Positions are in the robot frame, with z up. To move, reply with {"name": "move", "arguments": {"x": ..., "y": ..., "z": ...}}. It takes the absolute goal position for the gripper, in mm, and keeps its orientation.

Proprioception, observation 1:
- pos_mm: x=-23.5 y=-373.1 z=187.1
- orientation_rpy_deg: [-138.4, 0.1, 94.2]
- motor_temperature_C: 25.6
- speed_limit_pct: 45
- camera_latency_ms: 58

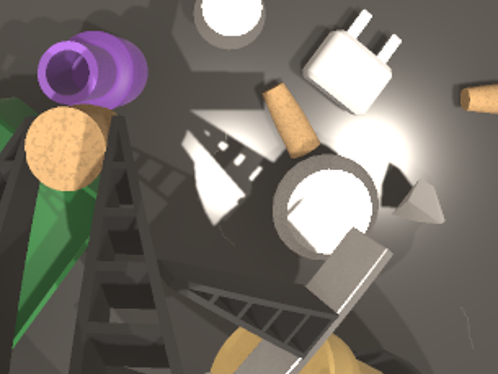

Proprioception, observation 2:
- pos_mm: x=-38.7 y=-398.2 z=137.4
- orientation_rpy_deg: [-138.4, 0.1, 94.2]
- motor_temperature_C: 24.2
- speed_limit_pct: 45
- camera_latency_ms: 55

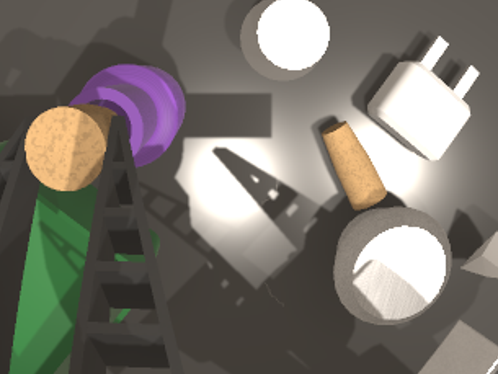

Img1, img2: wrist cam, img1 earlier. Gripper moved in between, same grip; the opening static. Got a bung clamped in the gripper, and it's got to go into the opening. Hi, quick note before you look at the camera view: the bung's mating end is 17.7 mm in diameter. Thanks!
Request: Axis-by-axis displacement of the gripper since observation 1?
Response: x=-15.2 y=-25.1 z=-49.7
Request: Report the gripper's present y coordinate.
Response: -398.2
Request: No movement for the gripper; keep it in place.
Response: {"name": "move", "arguments": {"x": -38.7, "y": -398.2, "z": 137.4}}
